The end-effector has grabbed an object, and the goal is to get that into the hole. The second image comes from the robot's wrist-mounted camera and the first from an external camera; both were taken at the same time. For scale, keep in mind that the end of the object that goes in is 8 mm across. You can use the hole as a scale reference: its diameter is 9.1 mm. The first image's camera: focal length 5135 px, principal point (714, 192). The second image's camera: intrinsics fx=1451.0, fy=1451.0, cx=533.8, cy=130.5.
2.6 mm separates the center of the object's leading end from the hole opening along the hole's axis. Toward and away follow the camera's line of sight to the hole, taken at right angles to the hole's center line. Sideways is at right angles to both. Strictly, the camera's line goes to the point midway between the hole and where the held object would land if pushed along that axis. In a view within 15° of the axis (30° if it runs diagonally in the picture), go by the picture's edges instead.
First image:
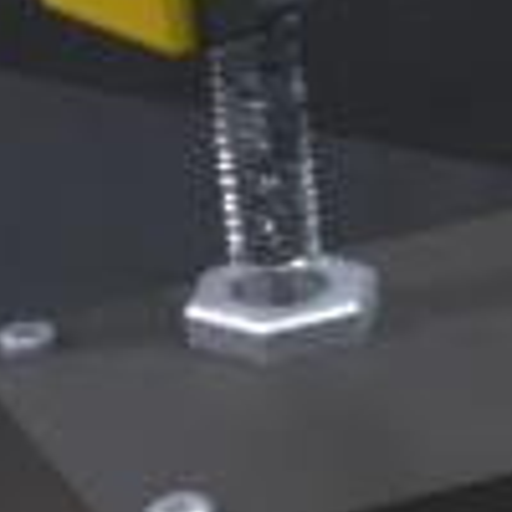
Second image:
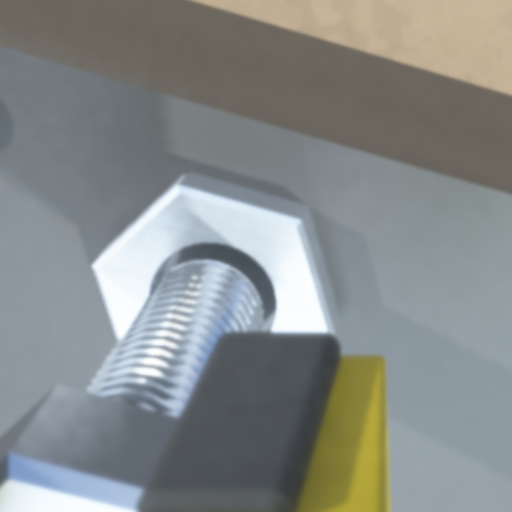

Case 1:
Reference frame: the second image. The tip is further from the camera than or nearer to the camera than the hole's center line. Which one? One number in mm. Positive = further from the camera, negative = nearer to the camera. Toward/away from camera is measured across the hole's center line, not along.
-0.5
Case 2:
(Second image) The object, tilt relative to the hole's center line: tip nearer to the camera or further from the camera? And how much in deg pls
0°
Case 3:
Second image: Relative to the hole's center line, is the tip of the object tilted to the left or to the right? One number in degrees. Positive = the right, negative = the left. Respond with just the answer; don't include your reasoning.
0
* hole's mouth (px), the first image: (280, 287)
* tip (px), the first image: (276, 257)
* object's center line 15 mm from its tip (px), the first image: (259, 97)
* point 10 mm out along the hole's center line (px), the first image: (269, 181)
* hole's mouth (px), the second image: (213, 302)
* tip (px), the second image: (207, 311)
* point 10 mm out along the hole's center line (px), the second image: (179, 364)
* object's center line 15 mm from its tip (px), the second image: (151, 414)
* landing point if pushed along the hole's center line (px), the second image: (215, 296)
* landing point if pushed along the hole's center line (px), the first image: (279, 285)
